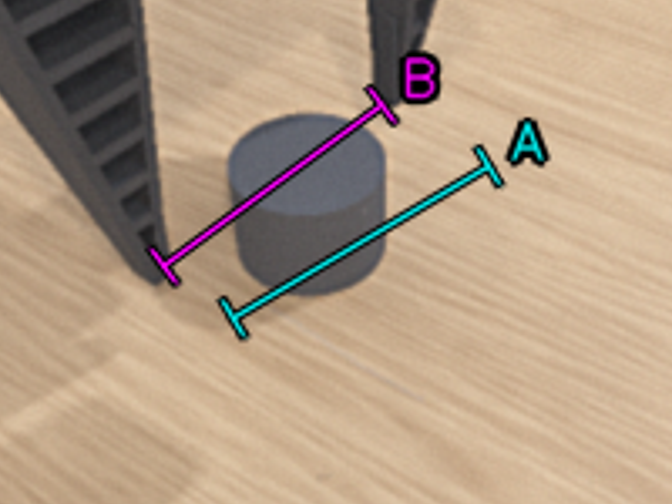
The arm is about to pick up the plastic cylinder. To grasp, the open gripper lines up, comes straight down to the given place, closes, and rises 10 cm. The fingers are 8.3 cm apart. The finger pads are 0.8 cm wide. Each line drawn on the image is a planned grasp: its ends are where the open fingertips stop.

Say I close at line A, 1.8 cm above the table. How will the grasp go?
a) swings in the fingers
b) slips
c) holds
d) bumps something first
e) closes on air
b
